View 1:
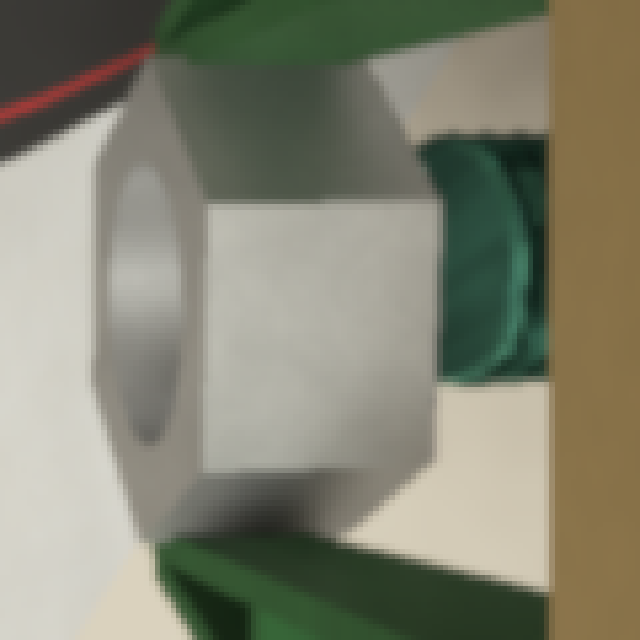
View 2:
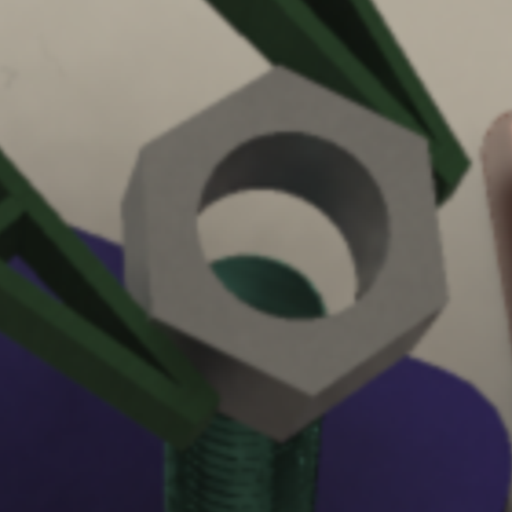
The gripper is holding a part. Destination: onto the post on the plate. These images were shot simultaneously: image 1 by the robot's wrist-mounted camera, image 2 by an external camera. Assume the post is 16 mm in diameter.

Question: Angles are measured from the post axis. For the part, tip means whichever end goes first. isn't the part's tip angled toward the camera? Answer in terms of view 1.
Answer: yes
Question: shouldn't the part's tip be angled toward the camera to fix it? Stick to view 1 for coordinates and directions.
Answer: no
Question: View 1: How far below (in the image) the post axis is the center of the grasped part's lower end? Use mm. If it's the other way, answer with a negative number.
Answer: +2
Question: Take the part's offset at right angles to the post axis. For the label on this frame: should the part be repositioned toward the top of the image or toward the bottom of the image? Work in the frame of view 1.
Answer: Top
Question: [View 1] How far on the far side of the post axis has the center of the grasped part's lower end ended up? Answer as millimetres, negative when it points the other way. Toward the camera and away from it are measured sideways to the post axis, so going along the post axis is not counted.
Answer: 0
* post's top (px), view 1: [437, 261]
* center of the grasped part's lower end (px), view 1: [359, 299]
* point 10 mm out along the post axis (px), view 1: [300, 266]
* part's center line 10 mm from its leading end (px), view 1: [201, 303]
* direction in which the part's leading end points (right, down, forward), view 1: [0.99, -0.02, 0.15]
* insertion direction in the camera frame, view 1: [0.92, -0.04, 0.39]
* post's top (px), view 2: [246, 325]
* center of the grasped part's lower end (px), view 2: [265, 278]
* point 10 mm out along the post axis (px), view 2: [248, 268]
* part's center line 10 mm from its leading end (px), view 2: [286, 238]
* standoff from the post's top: 6 mm
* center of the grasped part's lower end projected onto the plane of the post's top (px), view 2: [263, 310]
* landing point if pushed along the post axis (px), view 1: [437, 295]
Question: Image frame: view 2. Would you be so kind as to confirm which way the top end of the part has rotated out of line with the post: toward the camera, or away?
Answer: Toward
